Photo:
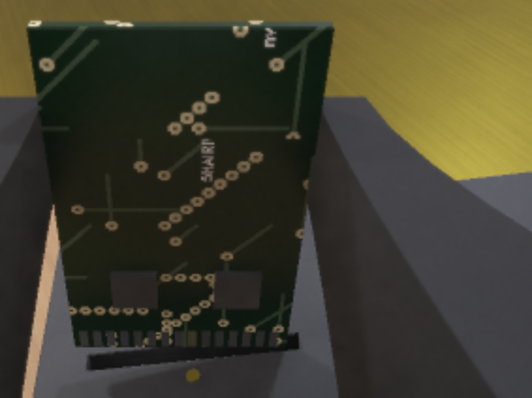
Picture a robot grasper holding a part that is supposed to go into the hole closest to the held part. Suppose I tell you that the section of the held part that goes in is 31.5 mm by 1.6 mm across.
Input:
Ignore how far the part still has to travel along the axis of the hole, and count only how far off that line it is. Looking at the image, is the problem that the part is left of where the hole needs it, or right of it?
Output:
It's left of it.
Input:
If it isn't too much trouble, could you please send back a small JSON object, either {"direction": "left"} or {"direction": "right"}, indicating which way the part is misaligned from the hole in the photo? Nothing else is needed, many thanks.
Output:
{"direction": "left"}
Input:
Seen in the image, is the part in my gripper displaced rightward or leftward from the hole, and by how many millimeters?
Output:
Leftward, 1.5 mm
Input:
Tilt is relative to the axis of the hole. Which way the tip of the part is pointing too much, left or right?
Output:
It points too much to the left.
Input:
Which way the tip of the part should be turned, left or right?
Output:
It should be turned to the right.
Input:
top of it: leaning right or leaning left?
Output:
right
